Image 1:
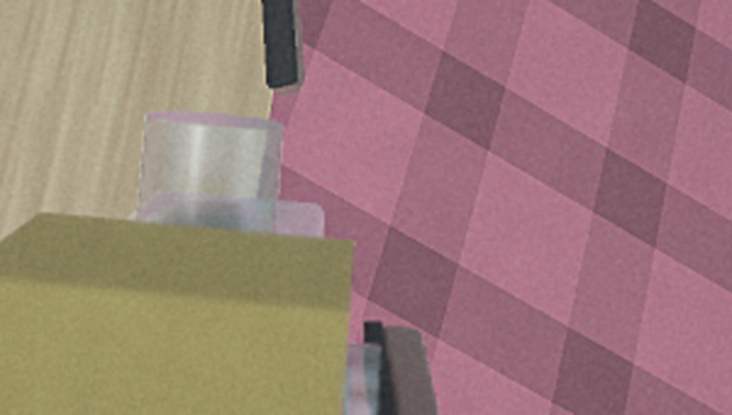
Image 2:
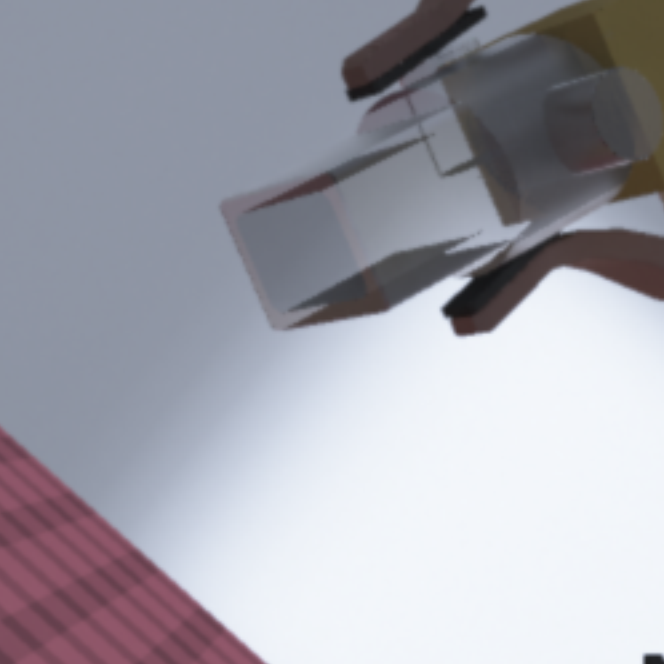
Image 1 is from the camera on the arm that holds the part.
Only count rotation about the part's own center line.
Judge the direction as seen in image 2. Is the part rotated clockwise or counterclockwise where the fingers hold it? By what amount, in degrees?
Counterclockwise, 5 deg
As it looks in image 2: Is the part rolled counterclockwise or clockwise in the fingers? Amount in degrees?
Counterclockwise, 5 deg
